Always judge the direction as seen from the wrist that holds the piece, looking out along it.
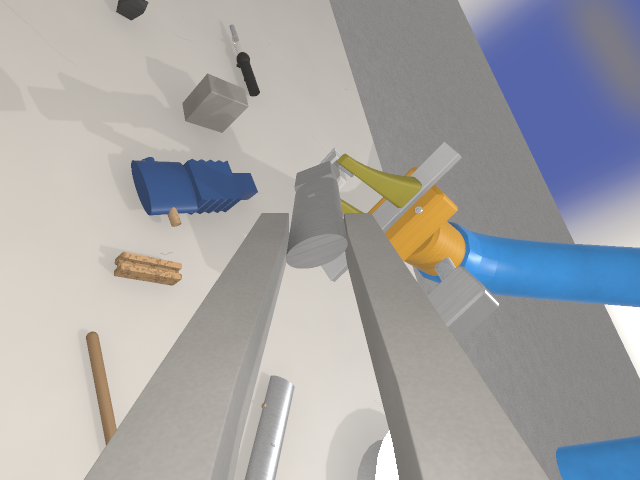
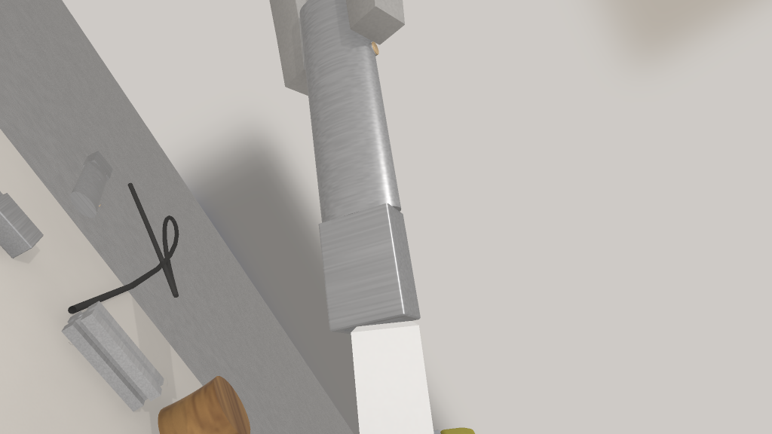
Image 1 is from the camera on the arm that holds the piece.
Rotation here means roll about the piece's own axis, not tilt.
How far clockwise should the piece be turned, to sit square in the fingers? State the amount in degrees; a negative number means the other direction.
21
